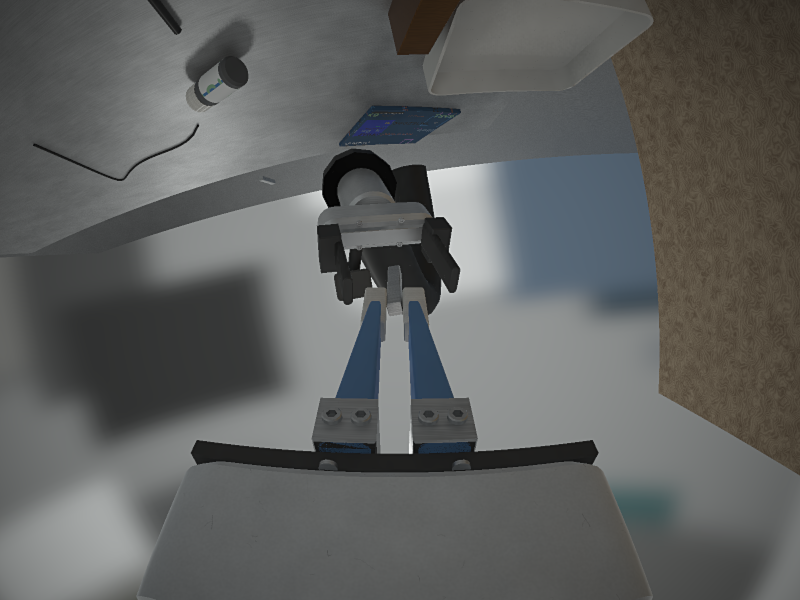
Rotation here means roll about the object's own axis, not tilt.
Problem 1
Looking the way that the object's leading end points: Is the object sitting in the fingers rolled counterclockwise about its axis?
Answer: yes

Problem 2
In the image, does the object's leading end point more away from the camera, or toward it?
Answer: away

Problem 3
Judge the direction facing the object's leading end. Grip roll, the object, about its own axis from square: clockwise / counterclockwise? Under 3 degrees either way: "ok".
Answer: clockwise

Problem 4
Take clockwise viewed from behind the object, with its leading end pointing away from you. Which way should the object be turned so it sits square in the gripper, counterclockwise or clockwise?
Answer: clockwise
